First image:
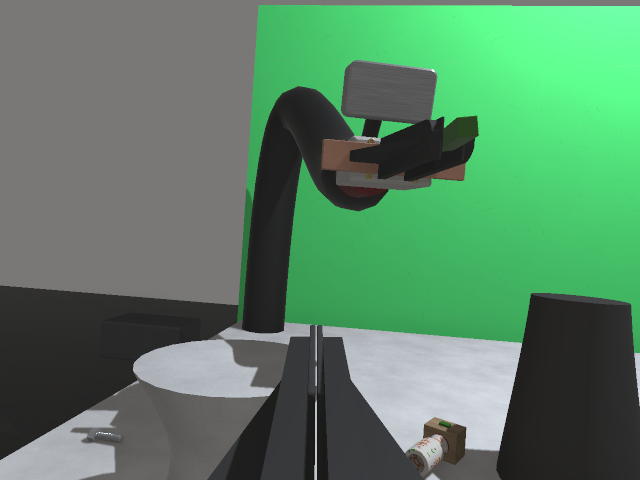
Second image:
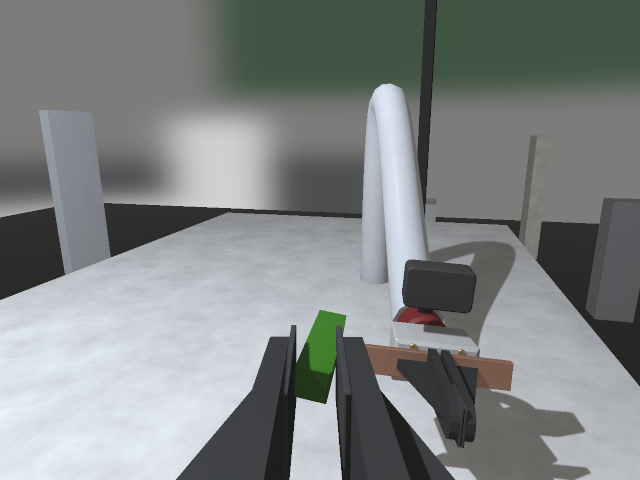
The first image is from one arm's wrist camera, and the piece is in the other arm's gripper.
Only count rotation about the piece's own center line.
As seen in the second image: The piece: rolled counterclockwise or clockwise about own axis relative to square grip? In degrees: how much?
clockwise, 9°
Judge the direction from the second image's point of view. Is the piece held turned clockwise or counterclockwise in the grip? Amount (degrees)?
clockwise, 9°
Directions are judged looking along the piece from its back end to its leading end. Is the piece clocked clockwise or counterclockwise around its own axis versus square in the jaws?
clockwise
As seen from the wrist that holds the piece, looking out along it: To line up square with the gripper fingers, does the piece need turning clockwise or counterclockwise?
counterclockwise
